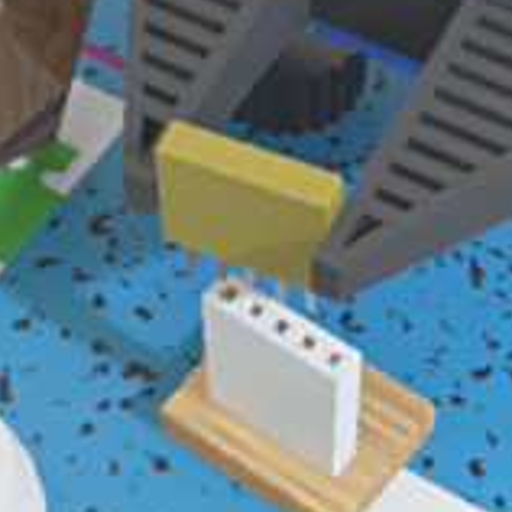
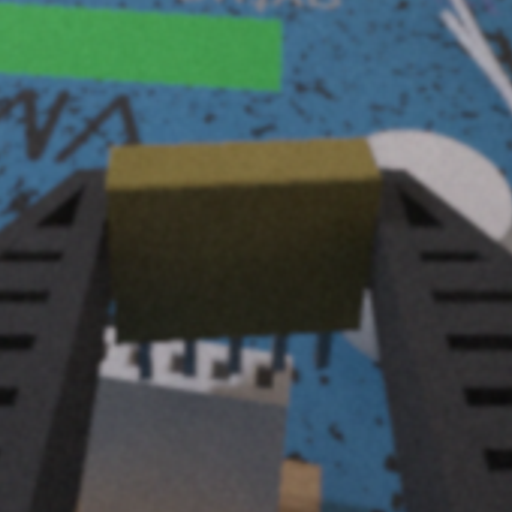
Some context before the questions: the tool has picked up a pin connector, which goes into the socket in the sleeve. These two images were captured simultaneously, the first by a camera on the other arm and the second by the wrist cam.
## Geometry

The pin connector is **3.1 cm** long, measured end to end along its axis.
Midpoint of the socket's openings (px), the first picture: [280, 324]
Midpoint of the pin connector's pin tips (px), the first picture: [252, 286]
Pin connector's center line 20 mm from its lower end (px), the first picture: [249, 209]
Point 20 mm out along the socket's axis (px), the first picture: [279, 249]
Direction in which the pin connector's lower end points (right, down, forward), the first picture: [-0.01, 0.53, 0.85]
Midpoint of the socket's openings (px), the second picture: [180, 363]
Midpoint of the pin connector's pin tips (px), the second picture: [234, 369]
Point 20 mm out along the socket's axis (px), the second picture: [180, 240]
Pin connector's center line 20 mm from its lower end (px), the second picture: [240, 241]
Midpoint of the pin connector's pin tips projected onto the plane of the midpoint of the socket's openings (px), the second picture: [233, 384]
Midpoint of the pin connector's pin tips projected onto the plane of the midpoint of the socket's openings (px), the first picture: [252, 296]

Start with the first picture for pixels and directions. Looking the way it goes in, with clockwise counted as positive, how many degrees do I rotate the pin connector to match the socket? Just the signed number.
+14

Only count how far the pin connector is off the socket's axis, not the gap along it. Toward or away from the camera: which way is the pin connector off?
Away from the camera

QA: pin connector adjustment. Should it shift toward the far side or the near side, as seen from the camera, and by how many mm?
Near side, 5.4 mm

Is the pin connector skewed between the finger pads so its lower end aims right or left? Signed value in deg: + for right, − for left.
2

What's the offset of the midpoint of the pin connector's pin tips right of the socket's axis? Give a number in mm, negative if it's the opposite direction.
-4.3

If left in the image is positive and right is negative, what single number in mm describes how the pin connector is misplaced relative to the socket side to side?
+4.3 mm

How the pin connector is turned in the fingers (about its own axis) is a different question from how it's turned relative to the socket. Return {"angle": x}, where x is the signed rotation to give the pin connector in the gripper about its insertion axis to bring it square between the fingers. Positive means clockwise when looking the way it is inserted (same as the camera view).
{"angle": 5}

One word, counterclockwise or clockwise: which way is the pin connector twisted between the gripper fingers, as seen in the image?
counterclockwise

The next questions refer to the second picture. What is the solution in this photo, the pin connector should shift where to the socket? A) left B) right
A

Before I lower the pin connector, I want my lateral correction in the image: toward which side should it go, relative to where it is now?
The left.
